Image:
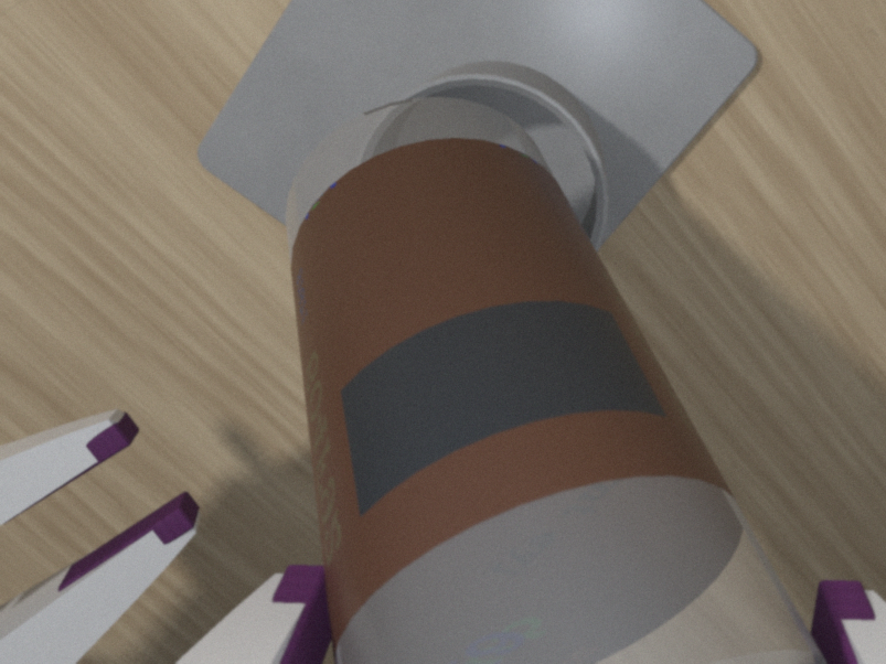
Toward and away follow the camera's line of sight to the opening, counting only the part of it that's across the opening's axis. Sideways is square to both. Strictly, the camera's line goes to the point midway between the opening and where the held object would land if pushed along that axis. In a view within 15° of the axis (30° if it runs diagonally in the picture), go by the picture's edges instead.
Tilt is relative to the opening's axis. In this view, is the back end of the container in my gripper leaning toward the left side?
No
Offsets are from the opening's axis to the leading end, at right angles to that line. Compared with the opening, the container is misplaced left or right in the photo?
Left
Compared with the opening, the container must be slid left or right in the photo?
Right
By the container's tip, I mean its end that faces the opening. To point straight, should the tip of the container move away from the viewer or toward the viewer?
away
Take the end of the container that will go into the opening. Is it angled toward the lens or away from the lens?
Toward the lens
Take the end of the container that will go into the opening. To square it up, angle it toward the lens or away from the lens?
Away from the lens
